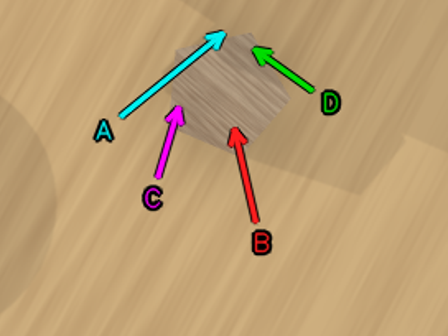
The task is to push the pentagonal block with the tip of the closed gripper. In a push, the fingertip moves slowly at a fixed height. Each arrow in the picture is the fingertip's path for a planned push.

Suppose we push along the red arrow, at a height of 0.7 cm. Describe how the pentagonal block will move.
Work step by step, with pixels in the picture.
The push goes from (255, 221) to (234, 130).
In the picture, it goes mostly up.
The center of mass is at (224, 95).
The push's line passes through the center of mass.
Pushing up, through the center of mass, slides it with almost no turn.
Answer: It slides along with almost no turn.
